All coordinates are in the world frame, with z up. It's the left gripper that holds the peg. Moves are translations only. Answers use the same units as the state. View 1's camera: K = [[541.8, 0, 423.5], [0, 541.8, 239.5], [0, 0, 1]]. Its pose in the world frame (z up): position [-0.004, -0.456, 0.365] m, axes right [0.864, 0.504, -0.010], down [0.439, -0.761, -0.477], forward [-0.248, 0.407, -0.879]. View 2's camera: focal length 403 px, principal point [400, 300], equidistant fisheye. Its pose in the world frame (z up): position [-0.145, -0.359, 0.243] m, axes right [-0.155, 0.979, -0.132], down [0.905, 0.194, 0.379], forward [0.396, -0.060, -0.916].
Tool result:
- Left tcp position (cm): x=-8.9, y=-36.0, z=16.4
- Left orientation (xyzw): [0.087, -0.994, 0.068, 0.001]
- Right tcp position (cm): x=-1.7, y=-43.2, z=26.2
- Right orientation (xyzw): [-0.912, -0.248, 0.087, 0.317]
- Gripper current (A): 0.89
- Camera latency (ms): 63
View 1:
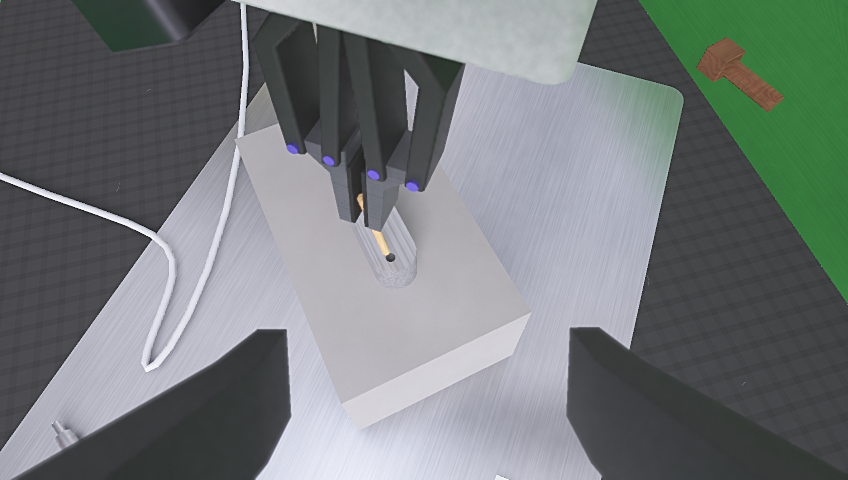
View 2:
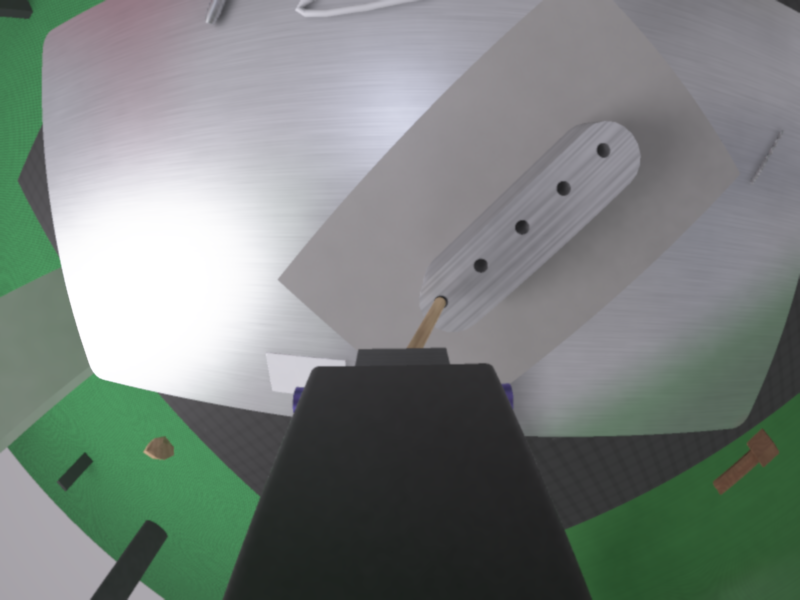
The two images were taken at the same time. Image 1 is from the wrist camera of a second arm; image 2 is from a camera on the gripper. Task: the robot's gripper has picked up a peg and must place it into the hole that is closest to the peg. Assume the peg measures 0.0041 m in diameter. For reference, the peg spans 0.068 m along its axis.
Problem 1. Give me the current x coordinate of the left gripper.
-8.9 cm
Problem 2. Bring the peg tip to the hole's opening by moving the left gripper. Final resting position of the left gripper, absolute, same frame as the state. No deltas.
x=-8.7, y=-35.9, z=15.8
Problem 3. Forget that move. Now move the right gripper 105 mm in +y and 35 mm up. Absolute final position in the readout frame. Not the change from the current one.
x=-1.7, y=-32.7, z=29.7
